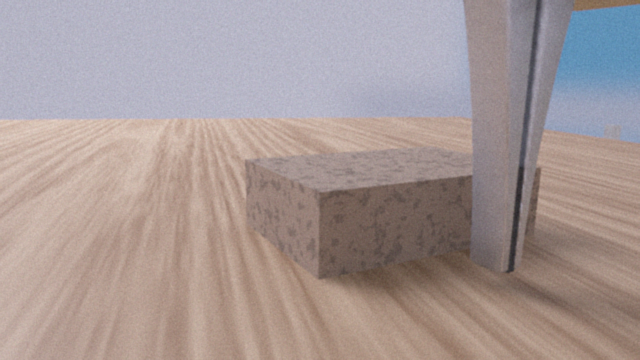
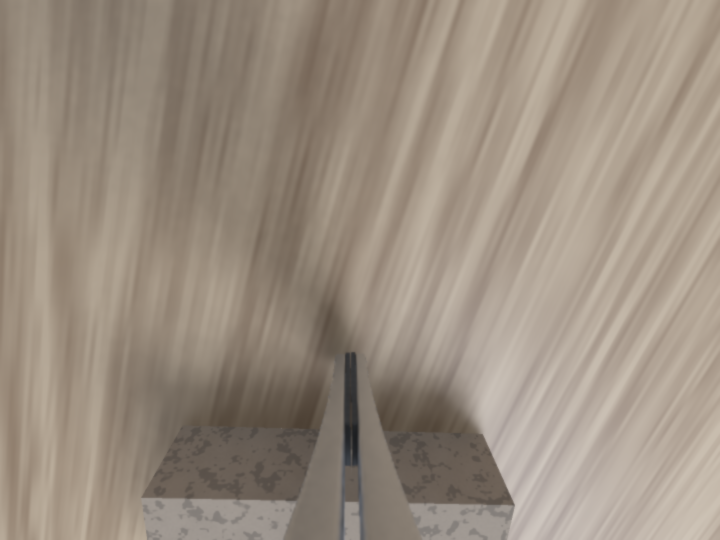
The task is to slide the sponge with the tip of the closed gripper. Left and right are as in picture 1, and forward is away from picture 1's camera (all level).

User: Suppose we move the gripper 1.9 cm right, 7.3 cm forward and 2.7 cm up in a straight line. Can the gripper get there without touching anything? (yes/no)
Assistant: no
